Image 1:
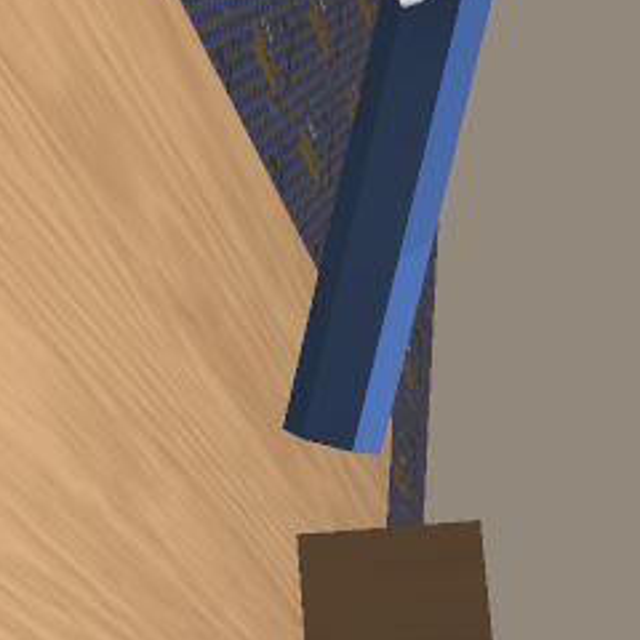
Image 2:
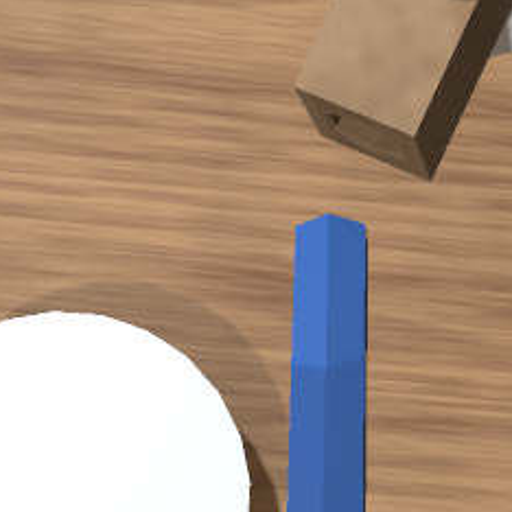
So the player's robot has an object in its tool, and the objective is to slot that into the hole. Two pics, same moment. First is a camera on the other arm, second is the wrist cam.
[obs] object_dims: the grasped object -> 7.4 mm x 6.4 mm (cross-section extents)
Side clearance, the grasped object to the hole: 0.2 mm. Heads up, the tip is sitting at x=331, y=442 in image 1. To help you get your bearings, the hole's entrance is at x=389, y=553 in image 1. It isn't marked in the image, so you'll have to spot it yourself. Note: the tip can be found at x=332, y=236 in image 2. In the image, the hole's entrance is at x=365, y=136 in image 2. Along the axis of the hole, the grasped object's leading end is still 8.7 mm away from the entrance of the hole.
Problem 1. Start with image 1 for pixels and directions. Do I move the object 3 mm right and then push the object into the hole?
No. Tilt the object's tail end 18° left and 28° to the far side, pivoting on its tip. Then make that move, and slide it straight in.
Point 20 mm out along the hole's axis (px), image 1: x=367, y=297
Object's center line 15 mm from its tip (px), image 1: x=380, y=234
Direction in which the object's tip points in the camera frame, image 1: [-0.25, 0.94, 0.24]
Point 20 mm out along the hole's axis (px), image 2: x=270, y=340
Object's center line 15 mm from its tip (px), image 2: x=329, y=381
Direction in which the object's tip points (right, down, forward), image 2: [0.01, -0.93, 0.36]
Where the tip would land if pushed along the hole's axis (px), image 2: x=372, y=149
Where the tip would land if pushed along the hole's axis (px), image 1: x=341, y=556
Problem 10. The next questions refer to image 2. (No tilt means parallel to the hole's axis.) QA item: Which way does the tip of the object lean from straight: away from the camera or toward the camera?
The tip leans 27° away from the camera.
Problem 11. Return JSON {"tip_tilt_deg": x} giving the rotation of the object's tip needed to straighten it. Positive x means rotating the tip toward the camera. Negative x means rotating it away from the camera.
{"tip_tilt_deg": 27}
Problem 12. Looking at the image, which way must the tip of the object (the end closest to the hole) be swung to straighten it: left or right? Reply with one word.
right
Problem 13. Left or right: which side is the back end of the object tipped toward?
Right
